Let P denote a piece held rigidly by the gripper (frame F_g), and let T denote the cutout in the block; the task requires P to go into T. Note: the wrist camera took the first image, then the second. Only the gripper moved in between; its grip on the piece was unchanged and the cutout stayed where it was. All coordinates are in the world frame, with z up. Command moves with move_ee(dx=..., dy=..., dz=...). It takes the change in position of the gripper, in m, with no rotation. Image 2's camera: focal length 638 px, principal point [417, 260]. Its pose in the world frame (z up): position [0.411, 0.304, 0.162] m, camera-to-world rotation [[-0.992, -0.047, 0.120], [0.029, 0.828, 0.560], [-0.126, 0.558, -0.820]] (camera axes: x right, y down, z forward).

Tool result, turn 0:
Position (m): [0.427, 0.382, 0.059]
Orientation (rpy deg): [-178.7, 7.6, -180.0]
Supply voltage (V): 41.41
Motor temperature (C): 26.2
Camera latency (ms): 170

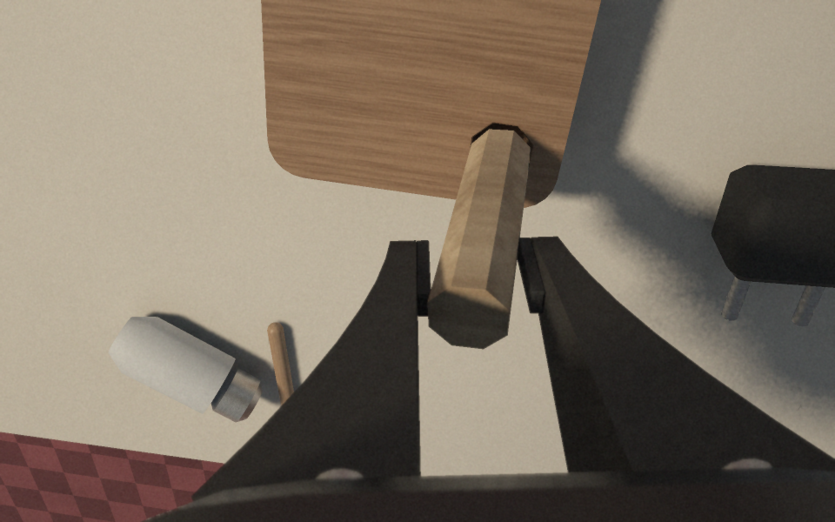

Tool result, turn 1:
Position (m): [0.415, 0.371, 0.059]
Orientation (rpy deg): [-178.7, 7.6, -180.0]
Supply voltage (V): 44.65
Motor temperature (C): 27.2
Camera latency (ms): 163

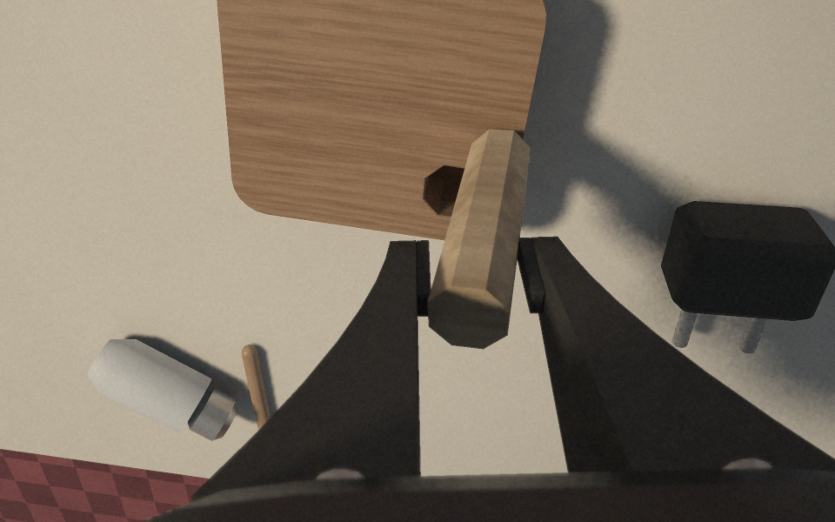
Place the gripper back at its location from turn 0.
move_ee(dx=0.012, dy=0.011, dz=0.000)
